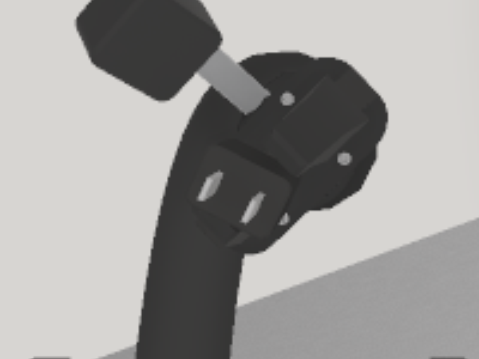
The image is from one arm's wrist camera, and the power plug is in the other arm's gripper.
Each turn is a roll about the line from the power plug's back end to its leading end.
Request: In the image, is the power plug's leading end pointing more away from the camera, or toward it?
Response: Toward
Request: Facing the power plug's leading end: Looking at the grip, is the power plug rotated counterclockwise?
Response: Yes
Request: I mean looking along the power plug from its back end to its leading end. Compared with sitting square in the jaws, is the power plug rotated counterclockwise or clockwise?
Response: Clockwise
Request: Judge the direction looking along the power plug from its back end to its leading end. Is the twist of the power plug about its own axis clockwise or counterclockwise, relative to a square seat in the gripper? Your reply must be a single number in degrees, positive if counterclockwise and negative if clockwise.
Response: -20
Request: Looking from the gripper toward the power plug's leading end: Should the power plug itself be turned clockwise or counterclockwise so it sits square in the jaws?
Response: Counterclockwise
